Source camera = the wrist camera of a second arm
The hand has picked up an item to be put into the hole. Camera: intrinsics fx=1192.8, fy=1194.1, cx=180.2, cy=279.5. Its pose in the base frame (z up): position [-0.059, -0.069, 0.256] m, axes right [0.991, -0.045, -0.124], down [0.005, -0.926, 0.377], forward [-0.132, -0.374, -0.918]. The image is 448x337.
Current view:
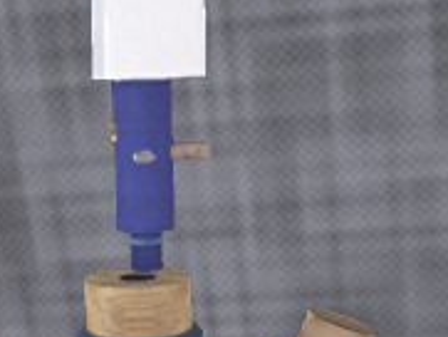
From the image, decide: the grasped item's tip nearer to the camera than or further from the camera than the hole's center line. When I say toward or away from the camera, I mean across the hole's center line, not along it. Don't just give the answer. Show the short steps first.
Tip at [147, 269], hole at [137, 277]
Gap along the axis ≈ 0.1 mm
Pushed straight in, it lands at [147, 270]
Its miss has a component of 6.9 px further from the camera
Scale that way ≈ 1.58 px/mm
Offset = 6.9 / 1.58 = 4.4 mm
Answer: Further
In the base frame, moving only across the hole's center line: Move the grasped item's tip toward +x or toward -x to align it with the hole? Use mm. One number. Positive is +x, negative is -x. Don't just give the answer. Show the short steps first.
Move to the right ≈ -1.2 mm, along [0.99, -0.03, -0.16]
Move further from the camera ≈ -4.4 mm, along [-0.17, -0.17, -0.97]
x: -1.2 × 0.99 + -4.4 × -0.17 = -0.4 mm
Answer: -0.4
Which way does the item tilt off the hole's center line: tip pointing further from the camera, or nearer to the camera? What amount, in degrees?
0°
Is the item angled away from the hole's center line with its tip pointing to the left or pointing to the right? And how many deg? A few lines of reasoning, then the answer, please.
Tip at [147, 269]
20 mm back along its center line: [142, 116]
If it were straight, that would be at [142, 116]
The difference has a component of 0.0 px to the right
At about 7.78 px/mm, that's 0.0 / 7.78 = 0.0 mm
Its tail end leans asin(0.0 / 20) = 0° that way
Answer: 0°
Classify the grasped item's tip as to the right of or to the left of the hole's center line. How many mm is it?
Right, 1.2 mm
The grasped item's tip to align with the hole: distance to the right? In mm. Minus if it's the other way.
-1.2
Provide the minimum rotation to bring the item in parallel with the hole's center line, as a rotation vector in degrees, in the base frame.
[0, 0, 0]
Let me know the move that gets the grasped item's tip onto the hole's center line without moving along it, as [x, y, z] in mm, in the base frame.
[-0.5, 0.8, 4.4]
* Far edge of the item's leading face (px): [146, 265]
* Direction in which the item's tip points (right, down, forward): [0.02, 0.98, 0.21]
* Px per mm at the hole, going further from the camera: 1.6
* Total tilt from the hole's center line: 0°
